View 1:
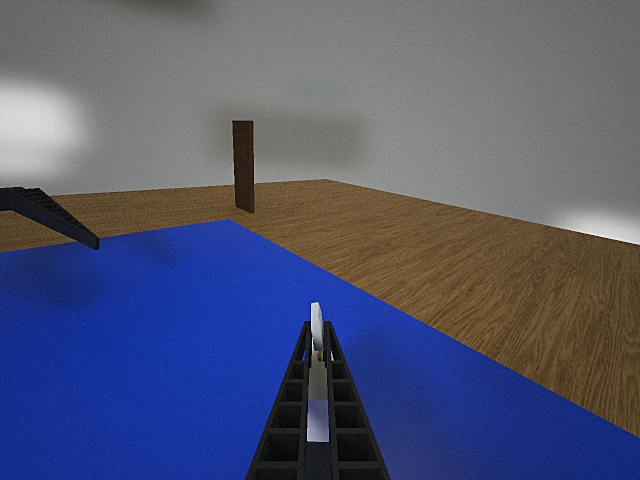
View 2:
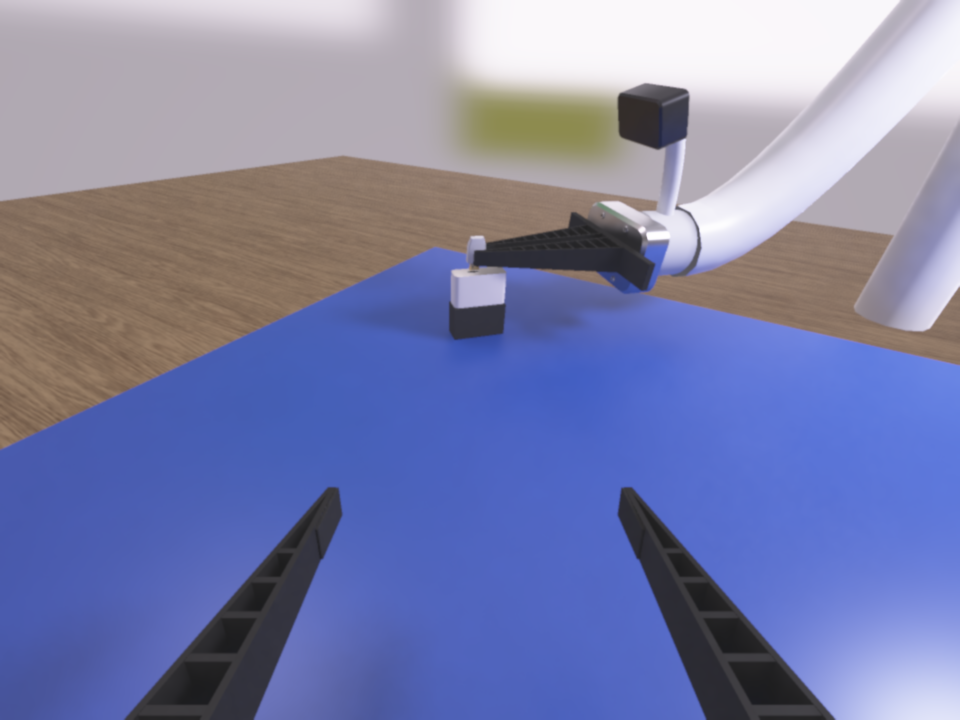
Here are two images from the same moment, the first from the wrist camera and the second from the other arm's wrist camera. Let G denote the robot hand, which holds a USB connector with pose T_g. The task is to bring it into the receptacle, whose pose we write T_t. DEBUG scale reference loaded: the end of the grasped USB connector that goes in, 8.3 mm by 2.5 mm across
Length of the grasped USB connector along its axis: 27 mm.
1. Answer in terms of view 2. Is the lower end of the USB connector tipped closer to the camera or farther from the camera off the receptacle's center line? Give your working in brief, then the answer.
If it were straight, the USB connector would be seen about 69° from end-on
It's seen about 60° from end-on
Its back end leans 69 - 60 = 9° closer to the camera, so its lower end points farther from the camera
=> Farther

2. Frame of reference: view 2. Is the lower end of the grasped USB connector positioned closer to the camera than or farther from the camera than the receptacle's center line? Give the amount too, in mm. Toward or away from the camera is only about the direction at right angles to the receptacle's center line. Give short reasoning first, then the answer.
View 2: lower end at (474, 269), receptacle at (473, 271)
View 1: lower end at (320, 352), receptacle at (321, 355)
Let g be the gap along the axis, d the offset away from view 2's camera, and s the offset to the right in view 2
s ≈ 0.6 mm
In view 2 it looks 1.7 mm out along the axis: 0.93 g + 0.36 d = 1.7
In view 1 it looks -0.8 mm across the axis (right is positive): 0.97 d - 0.25 s = -0.8
Solving: g = 2.1 mm, d = -0.7 mm
=> 0.7 mm closer

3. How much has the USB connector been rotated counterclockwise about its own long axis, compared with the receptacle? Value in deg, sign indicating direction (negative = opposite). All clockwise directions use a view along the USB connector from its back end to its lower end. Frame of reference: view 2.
0

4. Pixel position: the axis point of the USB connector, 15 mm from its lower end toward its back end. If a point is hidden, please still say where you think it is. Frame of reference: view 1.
(317, 328)

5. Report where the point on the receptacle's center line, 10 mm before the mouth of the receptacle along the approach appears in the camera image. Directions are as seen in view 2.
(473, 259)

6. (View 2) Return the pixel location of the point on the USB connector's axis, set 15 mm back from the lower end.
(475, 252)

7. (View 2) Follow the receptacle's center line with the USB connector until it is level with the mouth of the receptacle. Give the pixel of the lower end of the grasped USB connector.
(473, 272)

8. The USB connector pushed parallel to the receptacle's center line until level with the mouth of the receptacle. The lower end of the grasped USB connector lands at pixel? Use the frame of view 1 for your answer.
(320, 355)

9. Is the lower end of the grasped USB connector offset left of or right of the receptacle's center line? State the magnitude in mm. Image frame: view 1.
0.8 mm left
